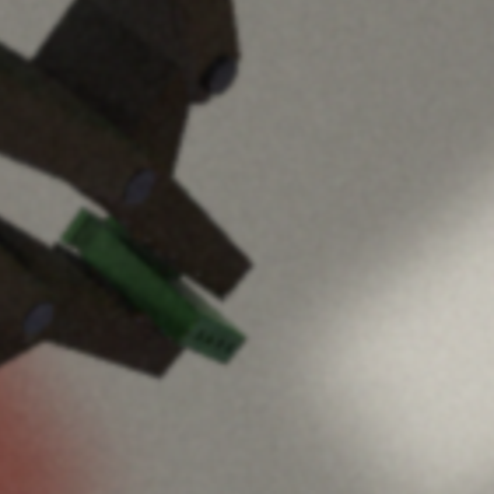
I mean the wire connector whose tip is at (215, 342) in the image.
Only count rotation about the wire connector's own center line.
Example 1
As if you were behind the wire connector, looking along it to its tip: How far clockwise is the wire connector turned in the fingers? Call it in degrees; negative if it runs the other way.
+4
